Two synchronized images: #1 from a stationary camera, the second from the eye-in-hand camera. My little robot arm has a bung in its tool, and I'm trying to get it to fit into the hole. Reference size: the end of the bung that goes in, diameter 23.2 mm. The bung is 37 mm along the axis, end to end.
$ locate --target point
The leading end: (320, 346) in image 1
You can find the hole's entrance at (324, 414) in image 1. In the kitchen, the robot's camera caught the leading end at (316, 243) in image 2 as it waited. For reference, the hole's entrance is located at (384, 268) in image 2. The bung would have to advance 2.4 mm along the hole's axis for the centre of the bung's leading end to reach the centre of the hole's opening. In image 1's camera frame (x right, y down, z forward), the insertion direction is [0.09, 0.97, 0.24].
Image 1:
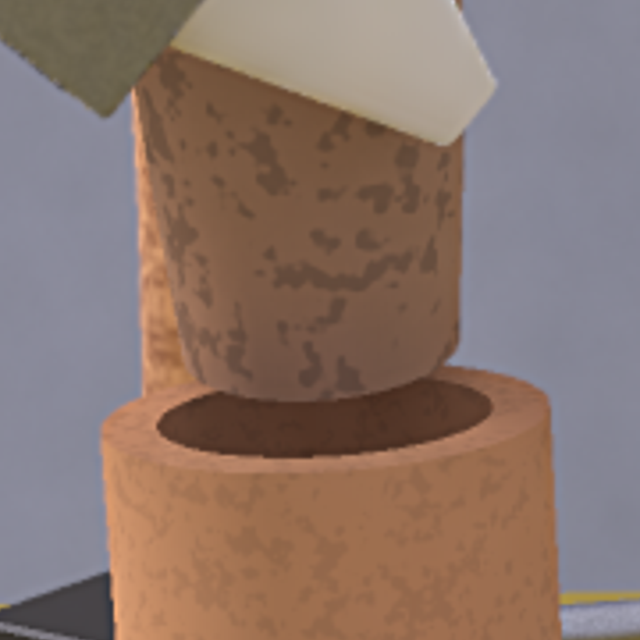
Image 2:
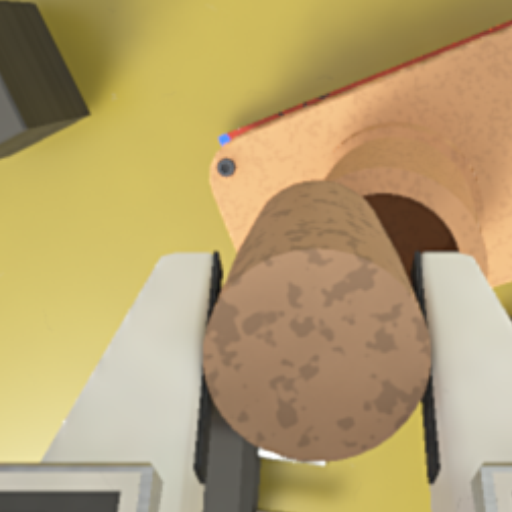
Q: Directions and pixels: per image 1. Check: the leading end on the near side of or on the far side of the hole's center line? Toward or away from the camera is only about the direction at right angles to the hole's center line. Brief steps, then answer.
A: Image 1: leading end at (320, 346), hole at (324, 414)
Image 2: leading end at (316, 243), hole at (384, 268)
Let g be the gap along the axis, d the offset away from image 1's camera, and s the offset to the right in image 1
s ≈ 0.1 mm
In image 1 it looks 5.0 mm out along the axis: 0.97 g + 0.24 d = 5.0
In image 2 it looks -10.9 mm across the axis (right is positive): -0.98 d + 0.2 s = -10.9
Solving: g = 2.4 mm, d = 11.1 mm
Answer: far side
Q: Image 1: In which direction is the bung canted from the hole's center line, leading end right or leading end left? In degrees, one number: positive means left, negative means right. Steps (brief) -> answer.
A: Leading end at (320, 346)
10 mm back along its center line: (310, 219)
If it were straight, that would be at (312, 213)
The difference has a component of 2.5 px left
At about 13.88 px/mm, that's 2.5 / 13.88 = 0.2 mm
Its rear end leans asin(0.2 / 10) = 1° that way, so its leading end points right
Answer: -1
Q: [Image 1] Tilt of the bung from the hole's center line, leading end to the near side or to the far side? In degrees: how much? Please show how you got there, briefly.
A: Leading end at (320, 346)
10 mm back along its center line: (310, 219)
If it were straight, that would be at (312, 213)
The difference has a component of 4.3 px to the near side
At about 2.7 px/mm, that's 4.3 / 2.7 = 1.6 mm
Its rear end leans asin(1.6 / 10) = 9° that way, so its leading end points to the far side
Answer: 9 deg to the far side
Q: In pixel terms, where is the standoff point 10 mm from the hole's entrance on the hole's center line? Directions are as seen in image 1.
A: (315, 277)
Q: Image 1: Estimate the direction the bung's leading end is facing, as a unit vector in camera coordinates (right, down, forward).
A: [0.12, 0.92, 0.38]
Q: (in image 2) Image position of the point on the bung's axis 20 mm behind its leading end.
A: (316, 295)
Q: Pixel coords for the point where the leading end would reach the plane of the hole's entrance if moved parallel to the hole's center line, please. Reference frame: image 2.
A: (319, 239)
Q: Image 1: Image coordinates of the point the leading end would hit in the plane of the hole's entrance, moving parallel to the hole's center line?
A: (322, 378)
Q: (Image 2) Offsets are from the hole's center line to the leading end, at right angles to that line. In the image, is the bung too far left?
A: Yes
